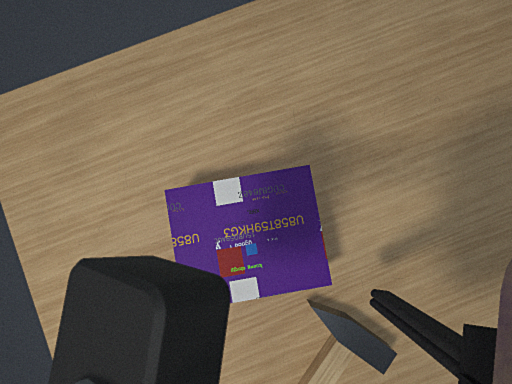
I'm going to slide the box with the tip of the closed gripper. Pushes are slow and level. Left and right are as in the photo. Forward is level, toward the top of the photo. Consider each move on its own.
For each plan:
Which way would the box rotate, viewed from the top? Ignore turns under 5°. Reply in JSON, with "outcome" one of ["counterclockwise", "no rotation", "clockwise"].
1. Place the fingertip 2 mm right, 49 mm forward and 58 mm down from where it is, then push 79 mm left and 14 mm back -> {"outcome": "clockwise"}
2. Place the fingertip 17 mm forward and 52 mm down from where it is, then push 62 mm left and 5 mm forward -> {"outcome": "clockwise"}
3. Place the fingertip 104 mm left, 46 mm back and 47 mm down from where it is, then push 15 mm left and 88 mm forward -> {"outcome": "clockwise"}
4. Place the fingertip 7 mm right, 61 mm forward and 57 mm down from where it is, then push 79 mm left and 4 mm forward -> {"outcome": "counterclockwise"}
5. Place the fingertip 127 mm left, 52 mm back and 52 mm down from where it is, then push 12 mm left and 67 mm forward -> {"outcome": "clockwise"}
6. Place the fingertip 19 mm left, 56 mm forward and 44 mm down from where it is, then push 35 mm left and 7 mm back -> {"outcome": "no rotation"}
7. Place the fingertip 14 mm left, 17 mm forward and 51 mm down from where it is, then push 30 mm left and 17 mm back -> {"outcome": "clockwise"}
